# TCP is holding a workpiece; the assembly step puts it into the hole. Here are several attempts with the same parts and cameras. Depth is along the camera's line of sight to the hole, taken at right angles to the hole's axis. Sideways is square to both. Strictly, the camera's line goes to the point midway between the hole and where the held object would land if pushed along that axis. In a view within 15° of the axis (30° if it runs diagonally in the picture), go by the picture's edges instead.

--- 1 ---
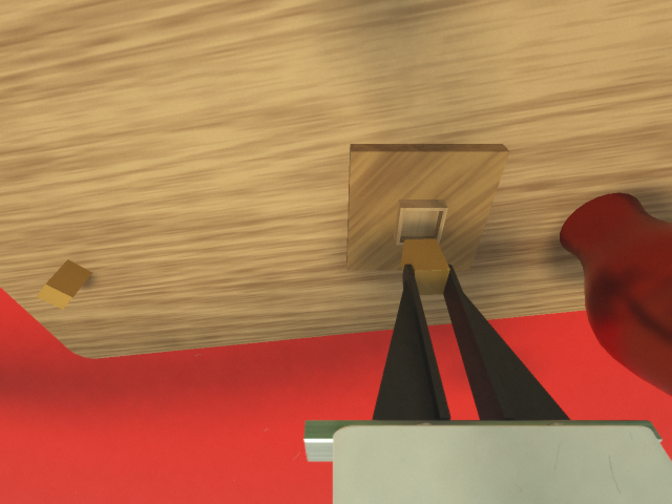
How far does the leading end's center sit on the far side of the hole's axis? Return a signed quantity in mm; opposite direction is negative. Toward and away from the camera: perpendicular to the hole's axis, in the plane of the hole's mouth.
2.5
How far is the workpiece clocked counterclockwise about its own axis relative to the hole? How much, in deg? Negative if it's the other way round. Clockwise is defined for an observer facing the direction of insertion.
0
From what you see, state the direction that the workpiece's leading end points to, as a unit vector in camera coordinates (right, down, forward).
[-0.05, -0.65, 0.76]

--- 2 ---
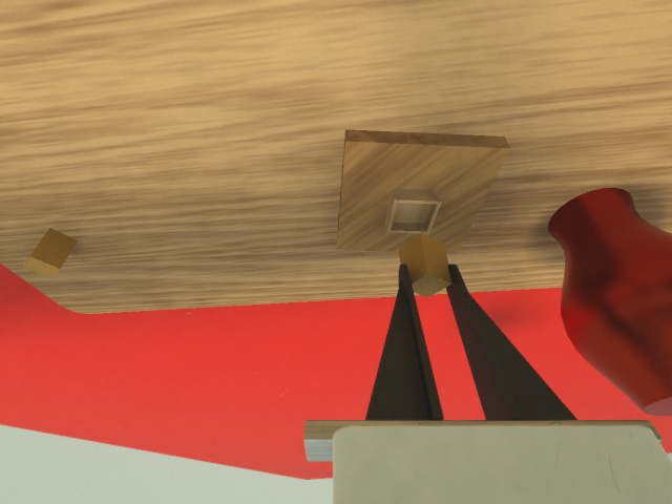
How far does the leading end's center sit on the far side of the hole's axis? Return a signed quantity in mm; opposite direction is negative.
2.0
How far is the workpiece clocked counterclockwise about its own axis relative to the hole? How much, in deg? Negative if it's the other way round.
-29
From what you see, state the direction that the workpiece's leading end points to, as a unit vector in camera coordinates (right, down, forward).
[0.01, -0.82, 0.57]

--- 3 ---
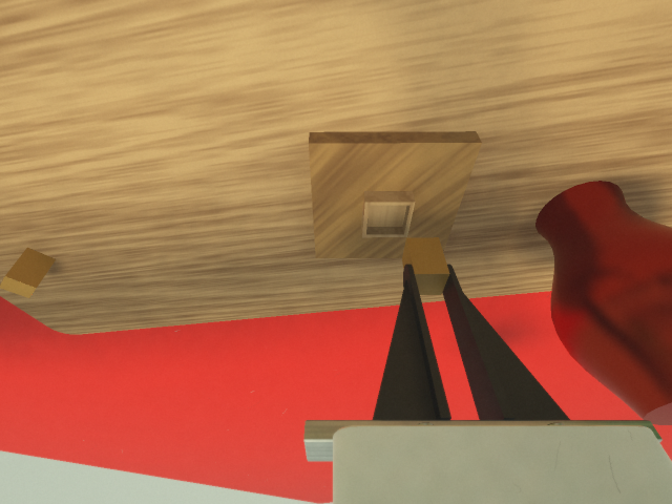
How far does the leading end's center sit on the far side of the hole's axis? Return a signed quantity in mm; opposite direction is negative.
11.6
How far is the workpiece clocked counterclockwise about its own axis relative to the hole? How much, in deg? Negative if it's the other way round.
0
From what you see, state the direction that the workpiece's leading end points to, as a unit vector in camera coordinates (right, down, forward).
[-0.02, -0.75, 0.66]

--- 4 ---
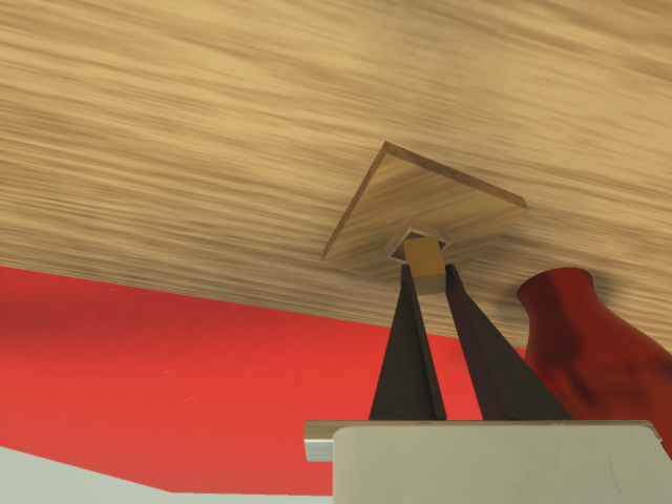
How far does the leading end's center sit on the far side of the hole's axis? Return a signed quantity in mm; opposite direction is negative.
-1.8
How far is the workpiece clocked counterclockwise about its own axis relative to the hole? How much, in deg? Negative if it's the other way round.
35
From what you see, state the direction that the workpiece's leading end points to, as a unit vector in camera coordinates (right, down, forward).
[0.00, -0.77, 0.63]
